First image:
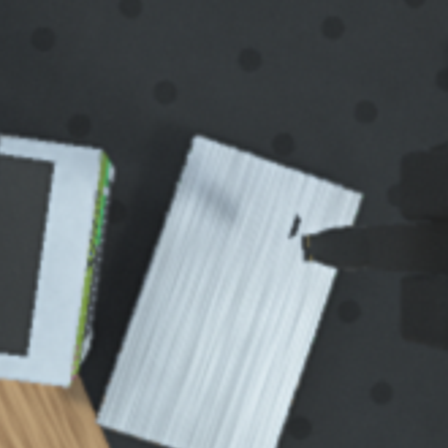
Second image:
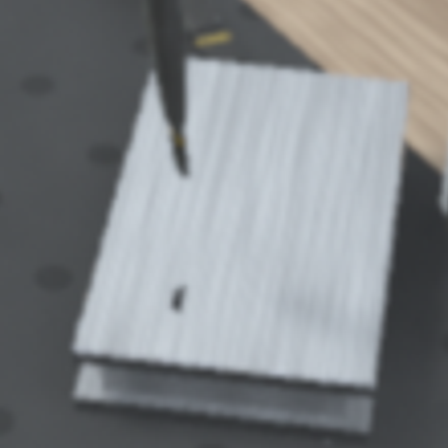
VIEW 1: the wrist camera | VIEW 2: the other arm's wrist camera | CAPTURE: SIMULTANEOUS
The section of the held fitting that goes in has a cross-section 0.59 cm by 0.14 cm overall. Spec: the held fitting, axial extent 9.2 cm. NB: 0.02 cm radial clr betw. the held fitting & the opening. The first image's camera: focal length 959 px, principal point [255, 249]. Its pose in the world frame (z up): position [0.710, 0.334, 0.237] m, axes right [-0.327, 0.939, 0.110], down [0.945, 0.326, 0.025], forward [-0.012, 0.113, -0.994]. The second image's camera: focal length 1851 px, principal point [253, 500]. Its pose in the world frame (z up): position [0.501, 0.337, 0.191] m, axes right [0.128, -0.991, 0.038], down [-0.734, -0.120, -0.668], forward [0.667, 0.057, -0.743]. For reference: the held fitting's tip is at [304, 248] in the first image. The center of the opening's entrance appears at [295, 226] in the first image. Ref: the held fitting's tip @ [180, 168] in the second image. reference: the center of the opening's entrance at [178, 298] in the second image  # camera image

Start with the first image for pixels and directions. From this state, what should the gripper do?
Tilt the held fitting's back end 6.0 degrees left, pivoting on its leading end. Twist it 23.5 degrees clockwise, as seen from its back end. Move the held fitting 1.1 mm right and 4.6 mm toward the top of the picture. Then slide it straight in.
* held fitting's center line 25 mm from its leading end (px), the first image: [339, 247]
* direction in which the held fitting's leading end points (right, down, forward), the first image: [-0.21, 0.00, 0.98]
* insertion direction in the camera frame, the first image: [-0.11, -0.03, 0.99]
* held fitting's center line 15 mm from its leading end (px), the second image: [170, 80]
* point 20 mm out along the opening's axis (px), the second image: [179, 188]
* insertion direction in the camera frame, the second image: [-0.04, 0.67, 0.74]
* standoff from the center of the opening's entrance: 19.6 mm
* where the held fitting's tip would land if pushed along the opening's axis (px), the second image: [179, 277]
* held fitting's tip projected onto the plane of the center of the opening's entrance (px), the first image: [291, 246]
